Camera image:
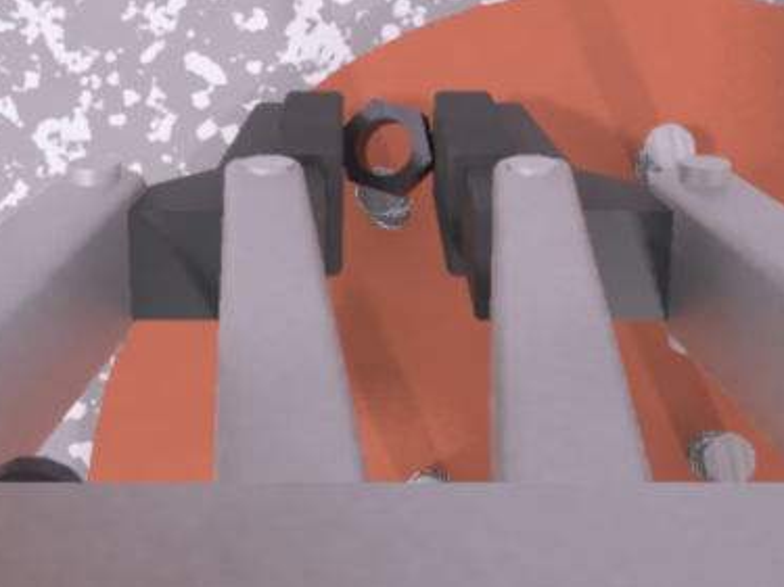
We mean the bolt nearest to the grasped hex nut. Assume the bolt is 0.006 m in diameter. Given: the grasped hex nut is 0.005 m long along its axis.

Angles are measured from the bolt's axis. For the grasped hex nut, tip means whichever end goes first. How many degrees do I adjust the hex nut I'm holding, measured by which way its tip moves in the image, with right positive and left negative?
-9°

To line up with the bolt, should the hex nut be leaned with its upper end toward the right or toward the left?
Its upper end should be leaned toward the right.

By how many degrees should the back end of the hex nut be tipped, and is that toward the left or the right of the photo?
9°, toward the right.

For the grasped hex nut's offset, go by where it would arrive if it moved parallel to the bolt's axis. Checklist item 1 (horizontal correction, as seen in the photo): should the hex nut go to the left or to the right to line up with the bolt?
Left

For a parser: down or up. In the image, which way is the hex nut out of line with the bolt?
up

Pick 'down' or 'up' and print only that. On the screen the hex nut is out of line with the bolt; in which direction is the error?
up
